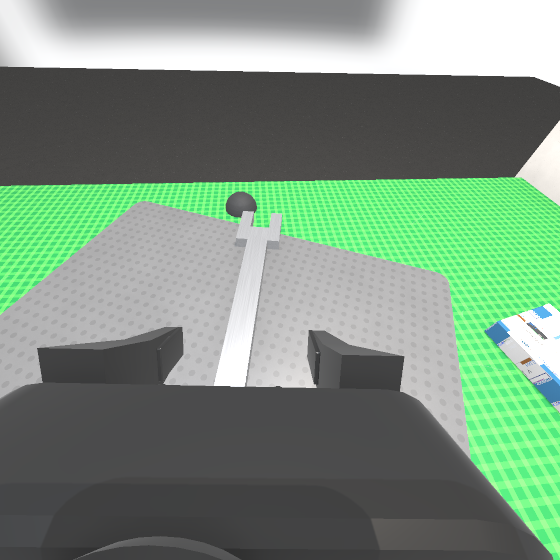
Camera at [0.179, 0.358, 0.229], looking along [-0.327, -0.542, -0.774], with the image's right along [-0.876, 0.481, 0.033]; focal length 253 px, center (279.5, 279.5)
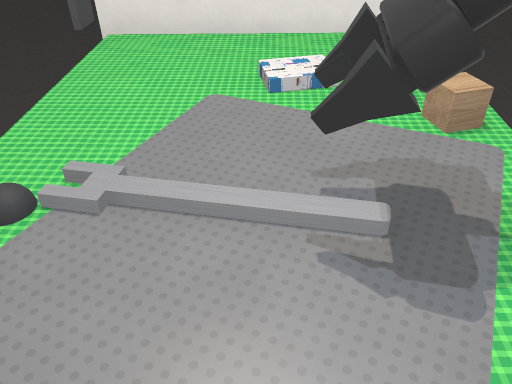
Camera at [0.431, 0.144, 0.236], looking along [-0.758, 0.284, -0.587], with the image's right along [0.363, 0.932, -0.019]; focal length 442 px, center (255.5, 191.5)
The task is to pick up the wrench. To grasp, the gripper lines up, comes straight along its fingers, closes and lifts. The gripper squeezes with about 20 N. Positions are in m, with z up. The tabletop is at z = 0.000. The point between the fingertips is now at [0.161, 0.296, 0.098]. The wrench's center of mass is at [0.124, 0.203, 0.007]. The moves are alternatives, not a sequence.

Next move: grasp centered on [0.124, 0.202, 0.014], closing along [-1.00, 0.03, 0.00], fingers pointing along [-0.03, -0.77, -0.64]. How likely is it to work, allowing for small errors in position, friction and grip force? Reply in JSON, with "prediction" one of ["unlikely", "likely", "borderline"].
{"prediction": "unlikely"}

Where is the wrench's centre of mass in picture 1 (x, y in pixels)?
[248, 293]

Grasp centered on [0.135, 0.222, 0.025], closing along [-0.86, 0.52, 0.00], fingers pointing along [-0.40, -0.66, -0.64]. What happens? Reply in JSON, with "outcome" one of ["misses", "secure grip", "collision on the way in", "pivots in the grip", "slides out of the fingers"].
{"outcome": "misses"}

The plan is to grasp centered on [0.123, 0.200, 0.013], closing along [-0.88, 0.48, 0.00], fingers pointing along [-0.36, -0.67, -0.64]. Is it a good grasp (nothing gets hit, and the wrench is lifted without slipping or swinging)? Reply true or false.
true

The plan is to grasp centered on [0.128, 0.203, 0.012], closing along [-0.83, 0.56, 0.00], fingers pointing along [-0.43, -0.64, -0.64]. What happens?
It's held firmly, and lifts cleanly.

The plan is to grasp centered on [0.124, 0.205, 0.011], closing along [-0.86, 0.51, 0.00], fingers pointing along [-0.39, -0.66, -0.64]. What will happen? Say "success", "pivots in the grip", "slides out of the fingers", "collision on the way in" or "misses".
success

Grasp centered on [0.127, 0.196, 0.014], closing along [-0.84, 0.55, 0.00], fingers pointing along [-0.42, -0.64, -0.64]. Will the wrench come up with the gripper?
Yes

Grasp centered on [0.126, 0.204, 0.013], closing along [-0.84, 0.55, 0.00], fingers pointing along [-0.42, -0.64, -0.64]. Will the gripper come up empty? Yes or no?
No
